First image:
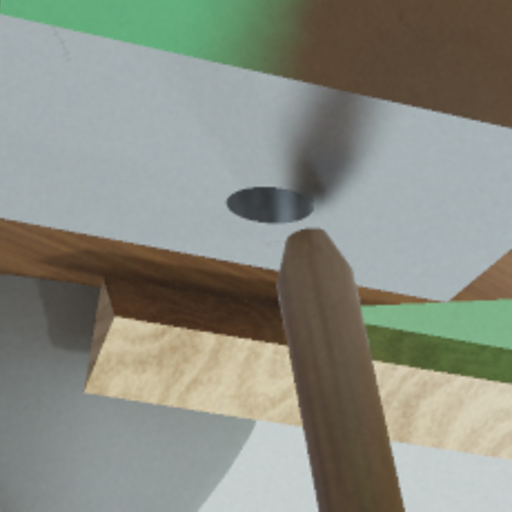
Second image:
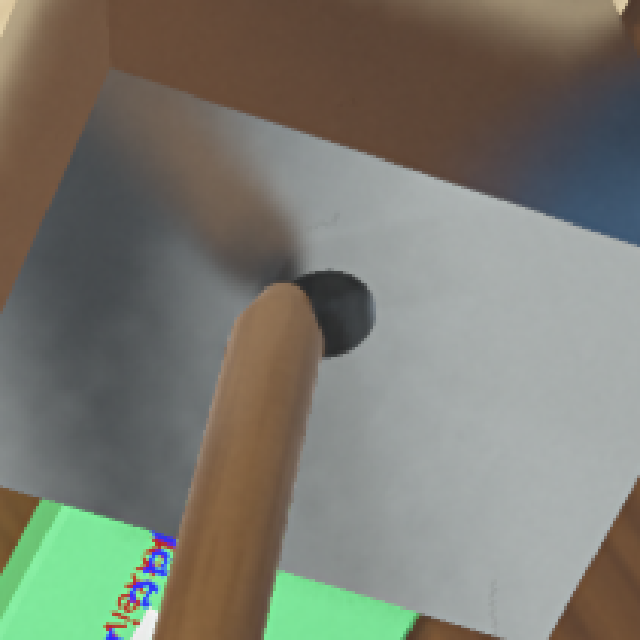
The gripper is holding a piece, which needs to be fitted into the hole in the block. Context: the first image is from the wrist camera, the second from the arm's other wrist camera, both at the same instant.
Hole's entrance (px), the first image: (270, 205)
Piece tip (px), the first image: (306, 239)
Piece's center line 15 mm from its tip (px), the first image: (345, 427)
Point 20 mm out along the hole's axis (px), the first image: (248, 478)
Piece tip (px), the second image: (285, 303)
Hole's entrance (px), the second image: (325, 314)
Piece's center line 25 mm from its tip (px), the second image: (213, 612)
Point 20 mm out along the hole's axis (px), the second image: (365, 525)
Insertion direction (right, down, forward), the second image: [-0.05, -0.35, 0.93]
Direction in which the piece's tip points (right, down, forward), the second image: [0.19, -0.44, 0.88]
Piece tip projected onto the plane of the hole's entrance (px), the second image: (283, 288)
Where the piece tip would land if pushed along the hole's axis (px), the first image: (308, 218)
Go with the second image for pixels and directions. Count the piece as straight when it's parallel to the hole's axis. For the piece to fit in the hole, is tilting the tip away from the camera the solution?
Yes
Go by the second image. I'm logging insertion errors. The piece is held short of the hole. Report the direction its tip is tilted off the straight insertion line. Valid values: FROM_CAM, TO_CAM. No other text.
TO_CAM
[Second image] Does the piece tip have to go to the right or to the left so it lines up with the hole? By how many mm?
Right, 2 mm
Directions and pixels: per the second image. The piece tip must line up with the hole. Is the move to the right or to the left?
Right
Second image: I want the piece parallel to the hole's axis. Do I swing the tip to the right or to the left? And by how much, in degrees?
Left, 15°
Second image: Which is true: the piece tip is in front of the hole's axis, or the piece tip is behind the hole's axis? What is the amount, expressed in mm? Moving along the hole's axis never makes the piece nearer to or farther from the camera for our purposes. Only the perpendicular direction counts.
In front, 2 mm
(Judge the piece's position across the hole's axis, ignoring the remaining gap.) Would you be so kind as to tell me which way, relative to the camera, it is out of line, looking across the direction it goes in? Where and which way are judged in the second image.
Toward the camera
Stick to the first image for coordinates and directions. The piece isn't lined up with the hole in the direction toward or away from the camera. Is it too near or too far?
Too far
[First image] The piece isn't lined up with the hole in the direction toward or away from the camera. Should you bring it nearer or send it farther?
Nearer
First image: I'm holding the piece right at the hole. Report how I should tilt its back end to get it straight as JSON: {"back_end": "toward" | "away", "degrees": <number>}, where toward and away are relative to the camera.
{"back_end": "away", "degrees": 7}
